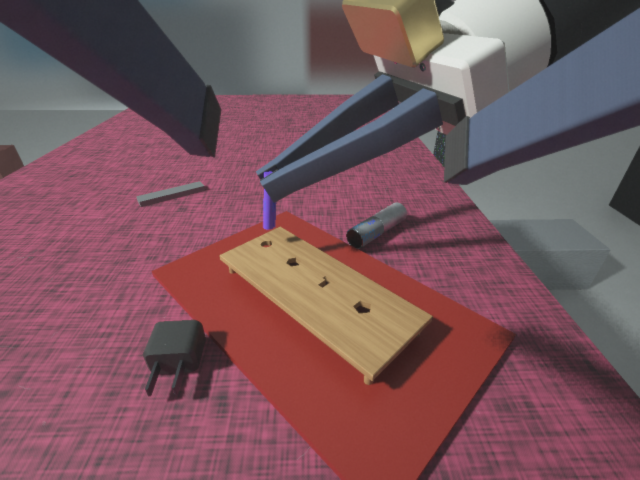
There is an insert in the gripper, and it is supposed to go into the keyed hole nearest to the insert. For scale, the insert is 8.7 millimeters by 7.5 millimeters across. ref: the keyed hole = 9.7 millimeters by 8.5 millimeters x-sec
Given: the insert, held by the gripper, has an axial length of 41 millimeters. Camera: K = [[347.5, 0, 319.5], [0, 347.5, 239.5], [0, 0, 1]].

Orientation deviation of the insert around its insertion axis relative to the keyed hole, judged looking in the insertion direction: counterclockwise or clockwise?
clockwise
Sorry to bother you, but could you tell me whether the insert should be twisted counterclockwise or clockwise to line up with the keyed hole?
Counterclockwise
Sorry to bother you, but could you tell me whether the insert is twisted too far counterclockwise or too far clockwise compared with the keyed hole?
Clockwise
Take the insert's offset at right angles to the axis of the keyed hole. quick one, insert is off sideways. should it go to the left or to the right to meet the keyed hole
to the left
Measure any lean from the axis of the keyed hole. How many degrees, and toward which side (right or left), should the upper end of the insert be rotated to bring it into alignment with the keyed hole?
6° to the left
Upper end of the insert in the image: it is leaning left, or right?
right
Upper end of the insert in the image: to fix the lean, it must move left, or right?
left
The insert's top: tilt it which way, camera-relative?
Toward the camera.
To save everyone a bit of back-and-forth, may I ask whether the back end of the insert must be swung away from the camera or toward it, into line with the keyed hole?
Toward
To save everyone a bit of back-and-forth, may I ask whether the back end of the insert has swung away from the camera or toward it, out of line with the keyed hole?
Away
